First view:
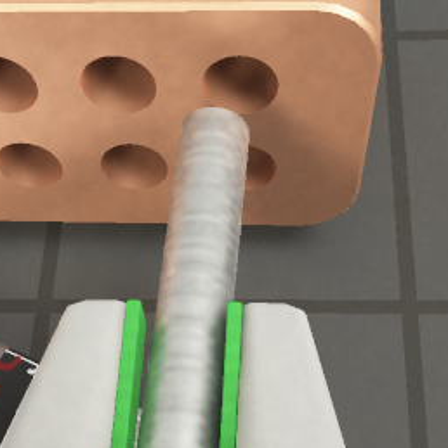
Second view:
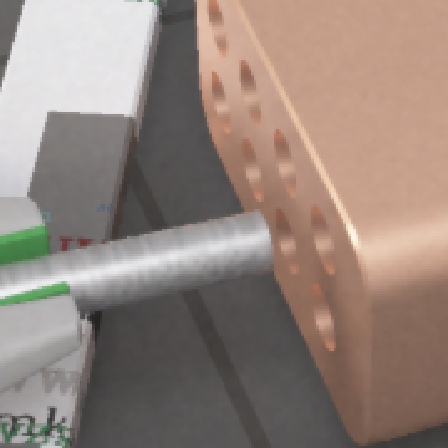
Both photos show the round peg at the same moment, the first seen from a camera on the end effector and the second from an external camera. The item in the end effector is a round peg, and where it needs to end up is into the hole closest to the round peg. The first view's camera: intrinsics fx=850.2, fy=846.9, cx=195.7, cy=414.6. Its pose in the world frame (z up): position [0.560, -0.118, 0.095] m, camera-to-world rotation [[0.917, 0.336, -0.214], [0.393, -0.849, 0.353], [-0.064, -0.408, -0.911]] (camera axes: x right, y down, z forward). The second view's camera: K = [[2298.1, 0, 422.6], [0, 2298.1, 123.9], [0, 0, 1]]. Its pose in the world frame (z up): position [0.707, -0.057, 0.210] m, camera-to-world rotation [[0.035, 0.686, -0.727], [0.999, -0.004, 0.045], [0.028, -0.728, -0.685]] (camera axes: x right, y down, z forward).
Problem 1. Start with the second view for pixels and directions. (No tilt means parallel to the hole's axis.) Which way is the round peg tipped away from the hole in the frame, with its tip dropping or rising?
dropping
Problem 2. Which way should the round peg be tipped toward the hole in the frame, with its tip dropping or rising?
rising
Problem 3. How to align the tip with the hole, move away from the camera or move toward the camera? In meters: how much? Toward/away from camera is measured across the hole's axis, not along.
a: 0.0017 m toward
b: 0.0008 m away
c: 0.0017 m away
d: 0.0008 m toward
a
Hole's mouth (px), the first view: (239, 86)
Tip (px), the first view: (215, 132)
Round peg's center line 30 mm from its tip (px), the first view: (183, 400)
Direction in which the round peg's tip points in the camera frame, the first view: [0.10, -0.90, 0.42]
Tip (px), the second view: (264, 241)
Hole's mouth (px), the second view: (322, 239)
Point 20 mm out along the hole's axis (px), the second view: (144, 285)
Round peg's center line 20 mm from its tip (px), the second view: (83, 280)
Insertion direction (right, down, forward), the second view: [0.93, -0.23, 0.28]
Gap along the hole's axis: 0.0059 m
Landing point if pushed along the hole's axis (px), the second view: (316, 227)
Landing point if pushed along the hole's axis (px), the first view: (218, 88)
